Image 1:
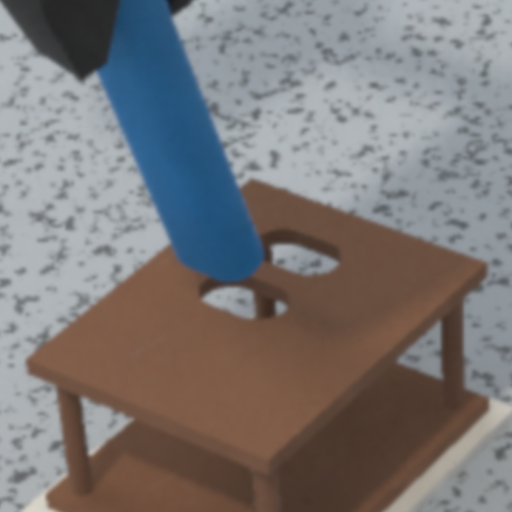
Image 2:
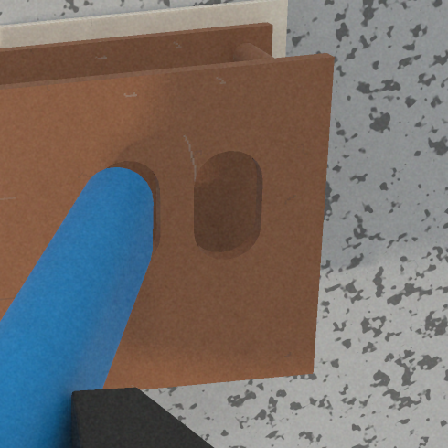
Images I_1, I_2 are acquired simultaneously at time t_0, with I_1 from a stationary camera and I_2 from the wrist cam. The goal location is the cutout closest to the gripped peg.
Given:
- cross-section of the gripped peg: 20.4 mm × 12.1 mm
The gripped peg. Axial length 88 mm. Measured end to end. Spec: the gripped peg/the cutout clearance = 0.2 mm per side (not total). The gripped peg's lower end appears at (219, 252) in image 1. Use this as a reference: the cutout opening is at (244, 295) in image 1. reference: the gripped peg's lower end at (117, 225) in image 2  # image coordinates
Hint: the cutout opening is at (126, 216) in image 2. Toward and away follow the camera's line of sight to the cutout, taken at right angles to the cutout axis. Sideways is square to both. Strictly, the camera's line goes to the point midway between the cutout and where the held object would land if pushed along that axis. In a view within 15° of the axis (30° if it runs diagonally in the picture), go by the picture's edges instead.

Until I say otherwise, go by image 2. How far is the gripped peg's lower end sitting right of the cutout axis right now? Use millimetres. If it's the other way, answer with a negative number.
-2.1
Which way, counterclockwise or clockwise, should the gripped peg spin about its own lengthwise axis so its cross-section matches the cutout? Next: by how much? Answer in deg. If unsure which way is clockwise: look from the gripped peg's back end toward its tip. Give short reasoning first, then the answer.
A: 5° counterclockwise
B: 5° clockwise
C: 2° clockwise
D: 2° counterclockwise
Across its tip, its midline runs from (82, 223) to (152, 226)
Matched to the cutout, that would run from (82, 224) to (152, 225)
So it's rolled about 2° clockwise
=> D
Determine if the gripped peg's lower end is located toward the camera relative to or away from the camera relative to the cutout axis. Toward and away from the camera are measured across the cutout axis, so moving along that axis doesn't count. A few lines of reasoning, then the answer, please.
Image 2: tip at (117, 225), cutout at (126, 216)
Image 1: tip at (219, 252), cutout at (244, 295)
Let g be the gap along the axis, d the offset away from image 2's camera, and s the offset to the right in image 2
s ≈ -2.1 mm
In image 2 it looks 0.6 mm out along the axis: 0.36 g + 0.93 d + 0.01 s = 0.6
In image 1 it looks 9.2 mm out along the axis: 0.81 g - 0.17 d + 0.56 s = 9.2
Solving: g = 12.0 mm, d = -4.0 mm
=> Toward
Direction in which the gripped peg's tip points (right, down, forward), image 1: [0.24, 0.52, 0.82]
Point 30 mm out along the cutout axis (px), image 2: (157, 278)
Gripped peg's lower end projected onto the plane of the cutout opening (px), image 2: (107, 203)
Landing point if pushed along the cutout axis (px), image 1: (223, 299)
